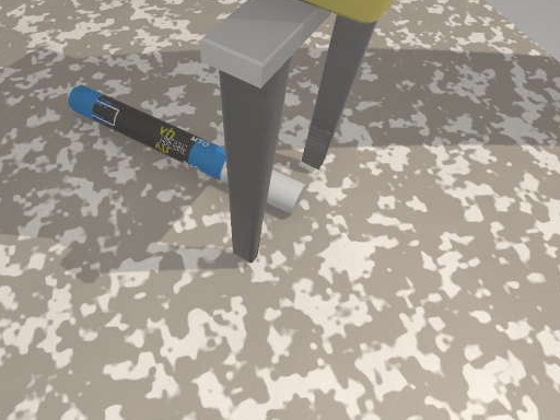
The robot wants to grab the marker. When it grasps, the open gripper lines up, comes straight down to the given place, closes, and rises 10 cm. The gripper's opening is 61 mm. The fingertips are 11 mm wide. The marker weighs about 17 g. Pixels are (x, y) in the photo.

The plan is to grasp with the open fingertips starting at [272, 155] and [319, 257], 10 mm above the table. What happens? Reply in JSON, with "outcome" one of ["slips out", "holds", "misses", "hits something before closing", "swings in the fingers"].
{"outcome": "slips out"}
